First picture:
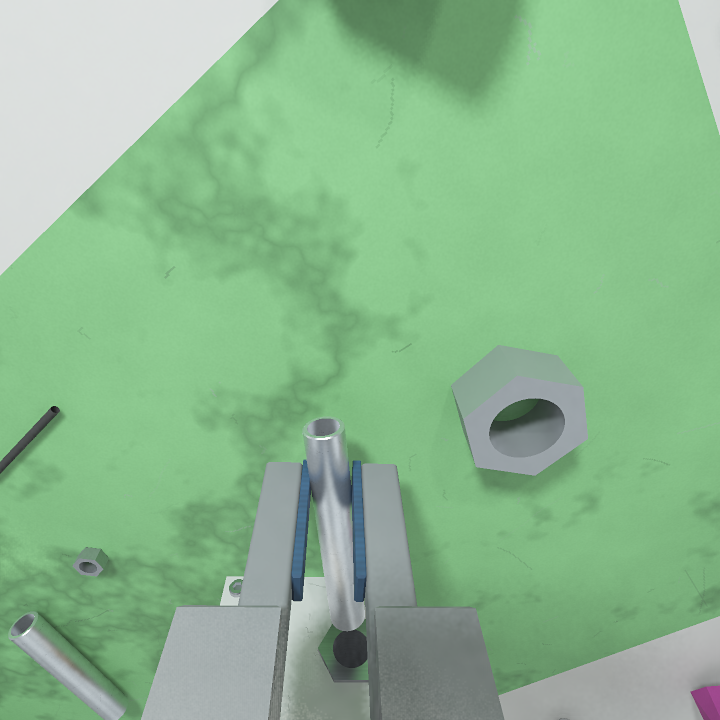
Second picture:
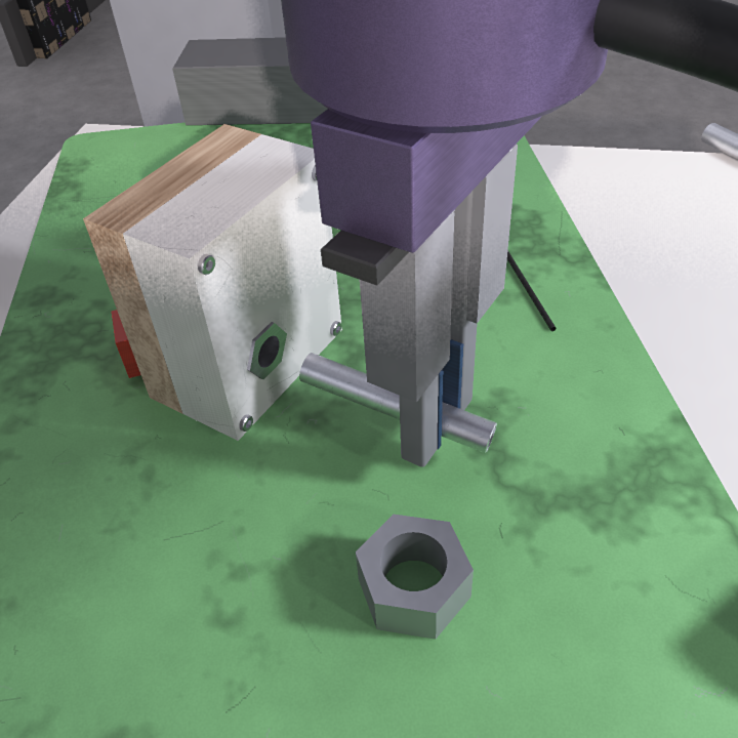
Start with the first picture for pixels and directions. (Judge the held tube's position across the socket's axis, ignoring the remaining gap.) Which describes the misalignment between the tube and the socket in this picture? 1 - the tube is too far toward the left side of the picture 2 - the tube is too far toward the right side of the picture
1
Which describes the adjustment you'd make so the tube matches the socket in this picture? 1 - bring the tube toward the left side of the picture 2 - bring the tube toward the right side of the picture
2
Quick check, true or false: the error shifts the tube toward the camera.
False
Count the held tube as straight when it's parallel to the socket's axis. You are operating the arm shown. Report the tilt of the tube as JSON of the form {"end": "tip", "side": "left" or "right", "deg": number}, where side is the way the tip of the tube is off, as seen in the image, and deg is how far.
{"end": "tip", "side": "right", "deg": 7.7}
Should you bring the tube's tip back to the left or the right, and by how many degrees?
The left, 7.7°
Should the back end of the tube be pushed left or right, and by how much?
Right, 7.7°
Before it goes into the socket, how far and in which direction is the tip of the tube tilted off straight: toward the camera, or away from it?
6.0° toward the camera
